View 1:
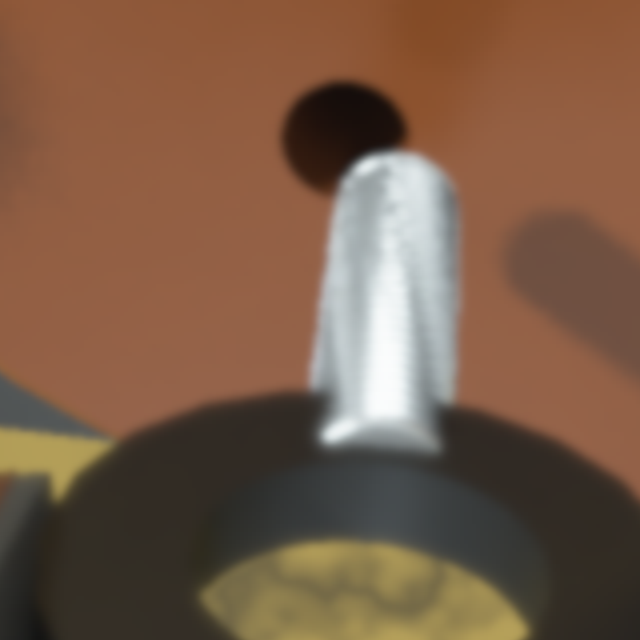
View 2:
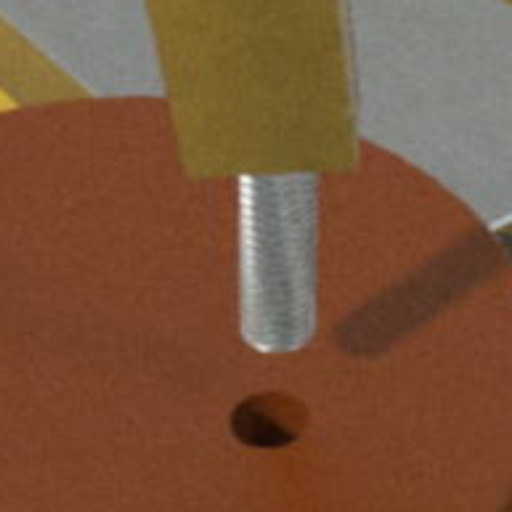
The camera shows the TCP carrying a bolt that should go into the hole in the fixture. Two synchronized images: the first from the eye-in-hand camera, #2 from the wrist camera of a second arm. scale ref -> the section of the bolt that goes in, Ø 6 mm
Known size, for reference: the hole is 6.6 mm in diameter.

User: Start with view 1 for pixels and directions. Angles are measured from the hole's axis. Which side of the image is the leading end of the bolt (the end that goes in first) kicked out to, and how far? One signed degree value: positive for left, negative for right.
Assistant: 3°

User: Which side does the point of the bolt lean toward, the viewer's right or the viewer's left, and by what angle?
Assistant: The viewer's left, 3°

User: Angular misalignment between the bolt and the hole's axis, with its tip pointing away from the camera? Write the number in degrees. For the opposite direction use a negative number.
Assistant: -3

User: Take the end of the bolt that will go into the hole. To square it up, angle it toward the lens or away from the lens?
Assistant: Away from the lens
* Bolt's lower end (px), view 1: (398, 206)
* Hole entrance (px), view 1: (345, 140)
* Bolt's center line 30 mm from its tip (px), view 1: (368, 583)
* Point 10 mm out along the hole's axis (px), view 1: (324, 218)
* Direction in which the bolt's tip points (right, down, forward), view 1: [-0.08, -0.37, 0.93]
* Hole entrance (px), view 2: (269, 419)
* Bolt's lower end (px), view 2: (277, 330)
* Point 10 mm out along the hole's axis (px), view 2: (261, 329)
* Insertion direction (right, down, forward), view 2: [-0.01, 0.76, 0.65]
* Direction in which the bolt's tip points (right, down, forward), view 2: [-0.07, 0.78, 0.62]
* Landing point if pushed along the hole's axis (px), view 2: (282, 392)
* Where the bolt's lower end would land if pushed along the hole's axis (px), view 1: (408, 152)
